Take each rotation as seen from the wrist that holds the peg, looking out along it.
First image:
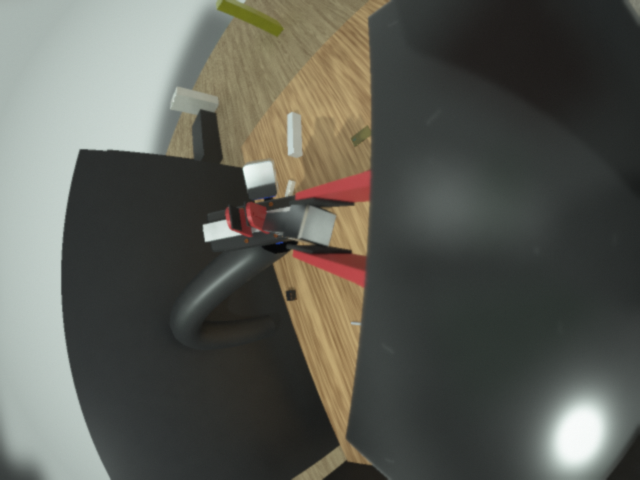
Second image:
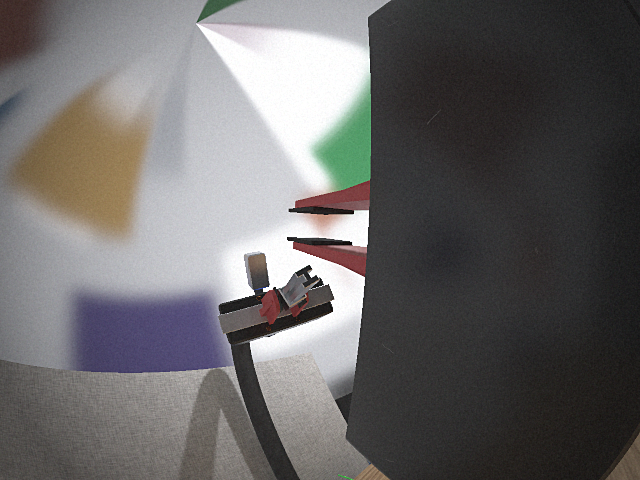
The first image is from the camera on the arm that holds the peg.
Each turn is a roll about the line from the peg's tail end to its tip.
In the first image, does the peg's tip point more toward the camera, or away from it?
Away
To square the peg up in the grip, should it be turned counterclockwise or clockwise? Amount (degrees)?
14 degrees counterclockwise
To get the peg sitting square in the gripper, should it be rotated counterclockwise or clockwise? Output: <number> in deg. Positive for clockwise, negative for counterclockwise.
-14
